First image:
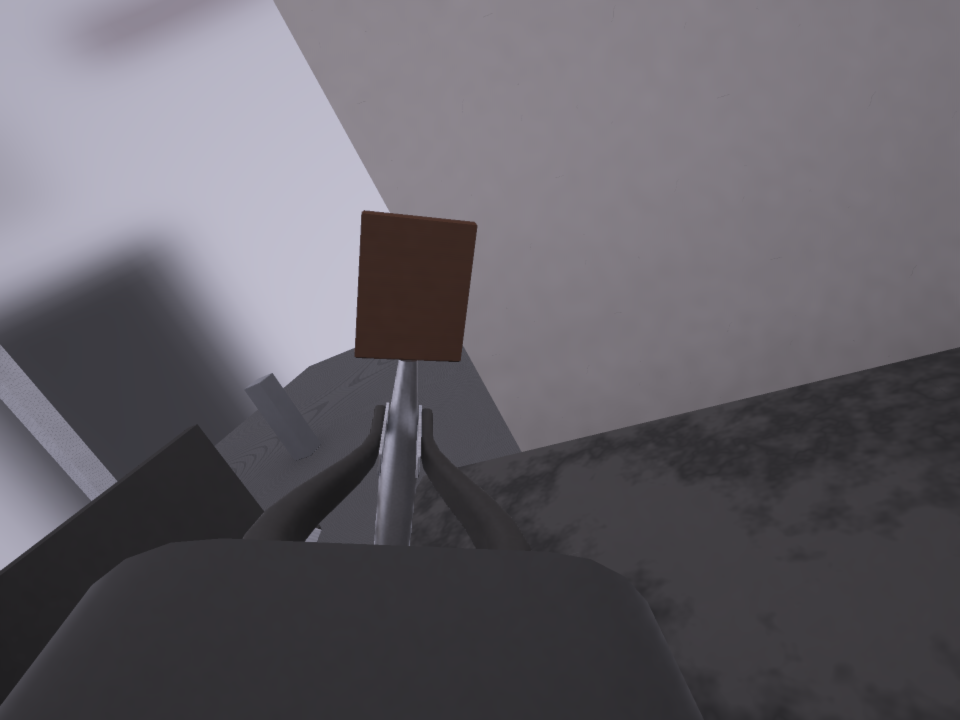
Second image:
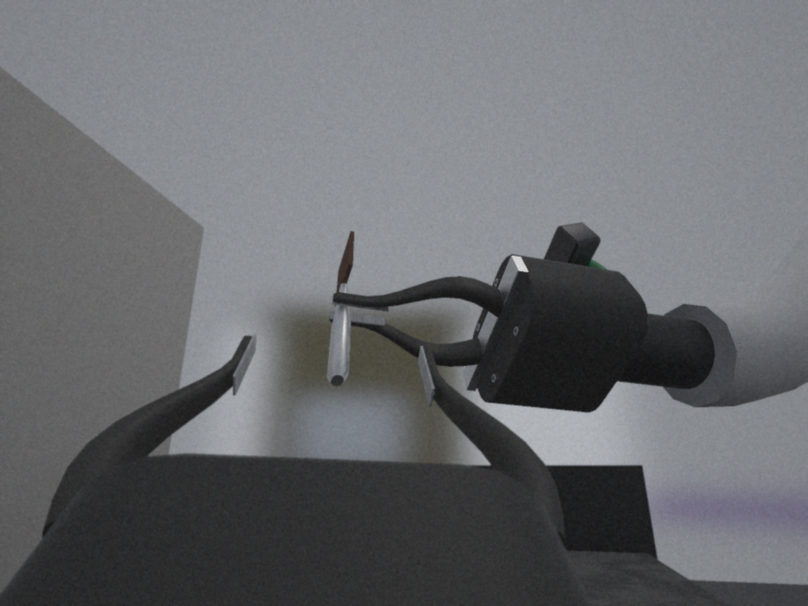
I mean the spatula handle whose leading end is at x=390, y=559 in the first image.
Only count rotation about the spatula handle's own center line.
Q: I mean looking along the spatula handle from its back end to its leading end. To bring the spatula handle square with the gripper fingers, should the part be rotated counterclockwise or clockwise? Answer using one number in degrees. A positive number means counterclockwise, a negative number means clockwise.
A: -7

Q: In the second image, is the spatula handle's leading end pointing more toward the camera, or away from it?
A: Toward
